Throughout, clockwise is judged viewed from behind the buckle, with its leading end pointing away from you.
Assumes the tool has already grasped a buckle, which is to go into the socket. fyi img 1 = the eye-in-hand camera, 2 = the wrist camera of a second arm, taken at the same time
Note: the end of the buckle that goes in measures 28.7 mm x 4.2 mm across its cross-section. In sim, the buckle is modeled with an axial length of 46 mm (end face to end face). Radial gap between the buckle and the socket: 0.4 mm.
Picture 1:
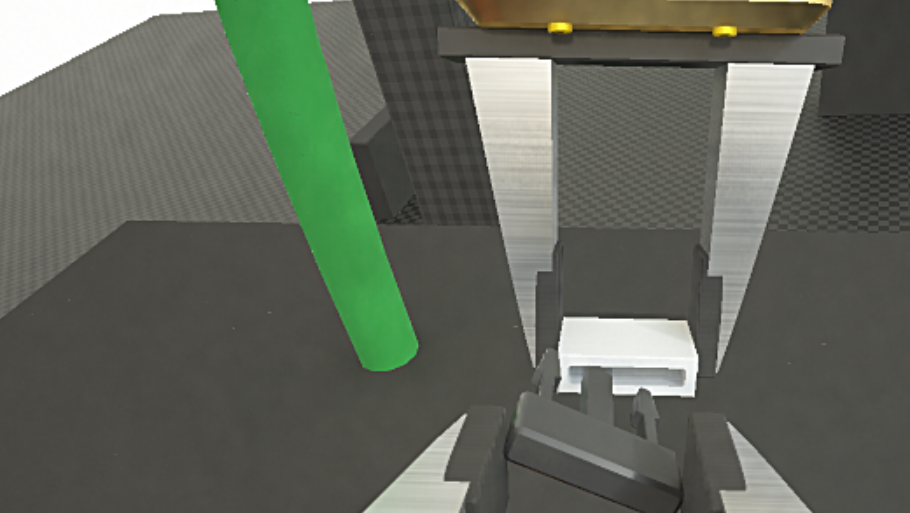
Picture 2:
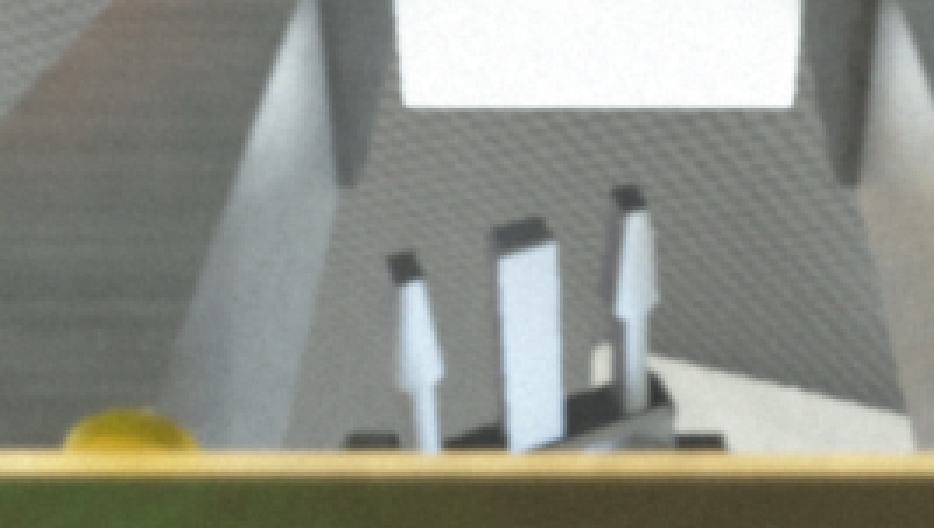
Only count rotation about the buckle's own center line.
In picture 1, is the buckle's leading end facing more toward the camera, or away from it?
Away
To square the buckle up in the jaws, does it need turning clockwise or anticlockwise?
Anticlockwise
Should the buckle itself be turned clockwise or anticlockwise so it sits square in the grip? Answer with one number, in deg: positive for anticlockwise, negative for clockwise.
23
